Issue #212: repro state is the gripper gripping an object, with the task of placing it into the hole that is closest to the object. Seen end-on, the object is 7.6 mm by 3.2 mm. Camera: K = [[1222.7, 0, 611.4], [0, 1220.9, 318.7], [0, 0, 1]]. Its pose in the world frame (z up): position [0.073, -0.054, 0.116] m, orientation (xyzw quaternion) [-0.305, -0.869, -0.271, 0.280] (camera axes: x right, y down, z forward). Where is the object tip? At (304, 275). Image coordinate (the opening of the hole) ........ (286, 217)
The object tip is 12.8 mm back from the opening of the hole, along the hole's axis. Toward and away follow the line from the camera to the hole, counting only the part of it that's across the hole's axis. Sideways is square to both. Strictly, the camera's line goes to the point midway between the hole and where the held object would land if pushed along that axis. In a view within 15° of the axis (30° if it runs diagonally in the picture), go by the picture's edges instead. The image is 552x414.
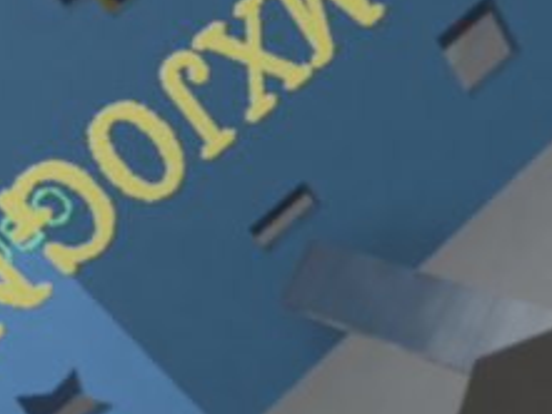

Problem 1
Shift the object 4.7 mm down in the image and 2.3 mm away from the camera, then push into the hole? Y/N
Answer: No. That move goes the wrong way. Swing the object's rear end 6.6° down in the image and 2.8° towards the camera, pivoting on its tip. Roll it 18.4° clockwise, as seen from its rear end. Move the object 4.7 mm up in the image and 2.3 mm away from the camera. Then guide it straight in.
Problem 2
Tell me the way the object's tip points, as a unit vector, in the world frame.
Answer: [0.12, 0.00, -0.99]
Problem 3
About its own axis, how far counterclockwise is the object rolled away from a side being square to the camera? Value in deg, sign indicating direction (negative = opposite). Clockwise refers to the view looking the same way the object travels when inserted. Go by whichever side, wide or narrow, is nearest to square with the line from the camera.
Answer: -10.2
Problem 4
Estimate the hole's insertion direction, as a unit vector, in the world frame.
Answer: [0.00, 0.00, -1.00]
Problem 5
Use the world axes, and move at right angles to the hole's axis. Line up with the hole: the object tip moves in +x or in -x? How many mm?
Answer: 5.2 mm -x
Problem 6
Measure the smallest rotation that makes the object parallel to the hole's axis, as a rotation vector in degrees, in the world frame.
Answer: [0, 7, 0]
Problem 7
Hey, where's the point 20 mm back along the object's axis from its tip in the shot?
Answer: (421, 314)
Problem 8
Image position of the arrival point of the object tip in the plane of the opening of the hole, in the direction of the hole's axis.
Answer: (251, 244)
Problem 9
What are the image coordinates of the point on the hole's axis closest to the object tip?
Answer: (341, 246)
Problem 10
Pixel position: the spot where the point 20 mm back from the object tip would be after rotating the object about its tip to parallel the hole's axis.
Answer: (403, 332)
